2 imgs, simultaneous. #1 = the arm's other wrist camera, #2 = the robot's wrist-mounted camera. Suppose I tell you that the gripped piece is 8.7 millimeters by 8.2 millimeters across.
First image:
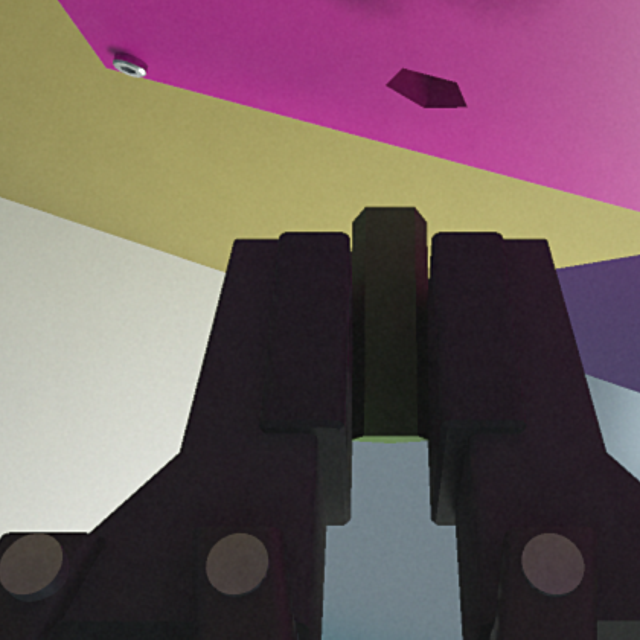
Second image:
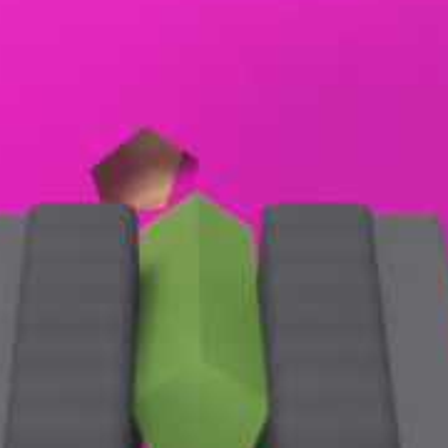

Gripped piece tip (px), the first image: x=389, y=217
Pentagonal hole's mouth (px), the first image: x=427, y=90
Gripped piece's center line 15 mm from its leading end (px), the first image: x=390, y=348
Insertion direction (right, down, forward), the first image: [0.27, -0.94, 0.19]
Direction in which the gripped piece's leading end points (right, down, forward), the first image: [0.00, -0.96, 0.28]
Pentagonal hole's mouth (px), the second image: x=145, y=182
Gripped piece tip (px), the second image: x=196, y=244
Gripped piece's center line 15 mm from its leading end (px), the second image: x=198, y=342
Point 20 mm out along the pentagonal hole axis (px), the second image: x=210, y=264
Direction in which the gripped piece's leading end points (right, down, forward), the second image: [0.00, -0.46, 0.89]
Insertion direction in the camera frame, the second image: [-0.27, -0.37, 0.89]
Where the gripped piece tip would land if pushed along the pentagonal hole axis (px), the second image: x=146, y=182
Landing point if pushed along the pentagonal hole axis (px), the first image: x=426, y=90

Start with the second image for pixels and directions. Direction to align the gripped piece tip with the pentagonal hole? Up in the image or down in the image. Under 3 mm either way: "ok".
ok

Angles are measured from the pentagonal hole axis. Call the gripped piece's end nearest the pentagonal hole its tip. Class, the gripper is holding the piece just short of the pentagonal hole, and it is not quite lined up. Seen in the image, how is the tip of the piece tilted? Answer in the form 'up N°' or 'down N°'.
up 5°

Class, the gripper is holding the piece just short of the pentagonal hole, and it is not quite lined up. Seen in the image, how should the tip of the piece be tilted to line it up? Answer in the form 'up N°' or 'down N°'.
down 5°

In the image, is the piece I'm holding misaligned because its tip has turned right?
Yes

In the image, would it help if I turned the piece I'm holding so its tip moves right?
No

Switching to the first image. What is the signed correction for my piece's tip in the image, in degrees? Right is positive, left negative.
15°

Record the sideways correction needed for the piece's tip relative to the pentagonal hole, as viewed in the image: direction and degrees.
Right, 15°

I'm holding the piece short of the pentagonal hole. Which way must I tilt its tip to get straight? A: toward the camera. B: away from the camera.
A

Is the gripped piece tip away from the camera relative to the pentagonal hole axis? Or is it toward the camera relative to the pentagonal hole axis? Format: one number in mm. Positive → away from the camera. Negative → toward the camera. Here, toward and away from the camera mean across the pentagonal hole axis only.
0.1
